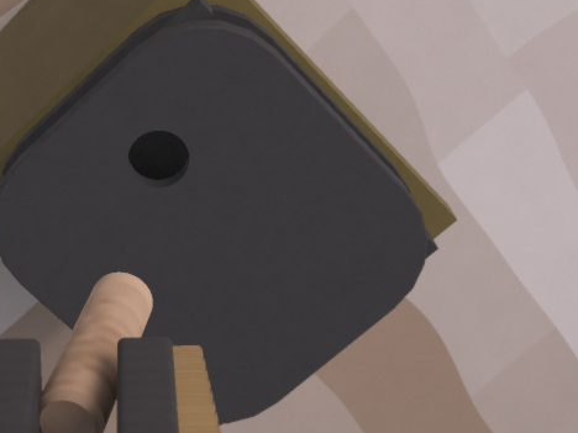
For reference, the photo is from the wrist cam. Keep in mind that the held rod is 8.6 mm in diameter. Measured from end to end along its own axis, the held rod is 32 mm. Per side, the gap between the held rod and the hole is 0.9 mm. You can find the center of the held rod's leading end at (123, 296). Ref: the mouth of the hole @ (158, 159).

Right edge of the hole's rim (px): (189, 158)
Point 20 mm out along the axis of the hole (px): (161, 205)
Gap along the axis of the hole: 42.9 mm
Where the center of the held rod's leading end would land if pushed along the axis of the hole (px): (123, 181)
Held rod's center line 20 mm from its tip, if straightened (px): (123, 369)
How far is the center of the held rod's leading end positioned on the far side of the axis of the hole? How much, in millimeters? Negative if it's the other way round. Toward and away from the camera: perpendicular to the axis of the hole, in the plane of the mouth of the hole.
3.8
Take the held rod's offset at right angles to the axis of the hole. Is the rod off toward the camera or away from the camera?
away from the camera
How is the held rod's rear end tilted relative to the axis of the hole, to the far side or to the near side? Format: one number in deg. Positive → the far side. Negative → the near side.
1.5
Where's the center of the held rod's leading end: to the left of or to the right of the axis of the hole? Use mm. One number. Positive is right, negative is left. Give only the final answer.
-6.1
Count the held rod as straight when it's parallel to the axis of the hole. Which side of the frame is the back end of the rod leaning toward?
Left
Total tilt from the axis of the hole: 12.3°
